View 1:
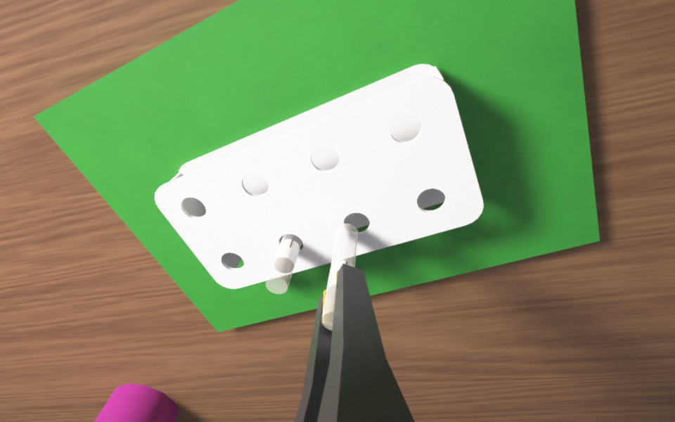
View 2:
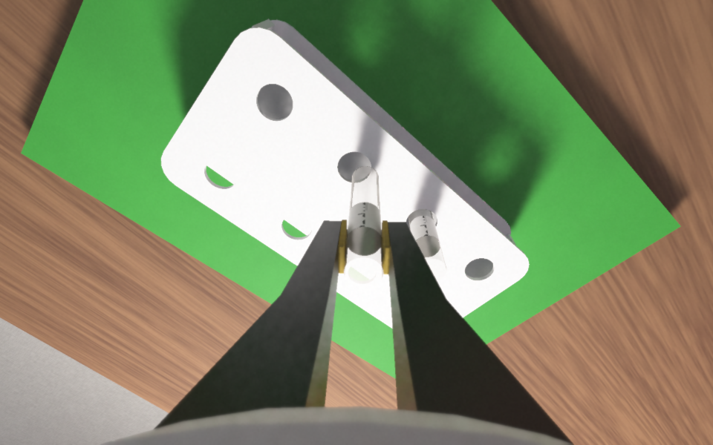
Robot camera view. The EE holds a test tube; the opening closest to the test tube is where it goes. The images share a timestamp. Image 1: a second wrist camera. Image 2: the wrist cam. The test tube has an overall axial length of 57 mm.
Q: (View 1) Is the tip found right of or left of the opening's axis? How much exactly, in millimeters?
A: Left, 4.1 mm
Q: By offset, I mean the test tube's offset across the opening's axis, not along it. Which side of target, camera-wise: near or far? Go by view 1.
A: Far.
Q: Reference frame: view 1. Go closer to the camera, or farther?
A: Closer.
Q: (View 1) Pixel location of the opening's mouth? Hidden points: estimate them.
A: (356,223)
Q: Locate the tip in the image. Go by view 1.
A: (347,231)
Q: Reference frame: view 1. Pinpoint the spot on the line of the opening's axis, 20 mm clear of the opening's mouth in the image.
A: (354,248)
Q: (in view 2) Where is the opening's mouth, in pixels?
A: (354,167)
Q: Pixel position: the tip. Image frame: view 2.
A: (365,177)
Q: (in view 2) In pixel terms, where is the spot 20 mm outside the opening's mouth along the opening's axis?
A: (352,191)
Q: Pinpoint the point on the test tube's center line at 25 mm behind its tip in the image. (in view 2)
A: (364,210)
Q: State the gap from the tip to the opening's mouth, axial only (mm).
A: 2.8 mm
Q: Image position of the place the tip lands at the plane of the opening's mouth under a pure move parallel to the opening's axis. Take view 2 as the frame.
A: (365,174)
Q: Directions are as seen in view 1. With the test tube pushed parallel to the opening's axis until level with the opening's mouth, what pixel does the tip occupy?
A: (348,228)
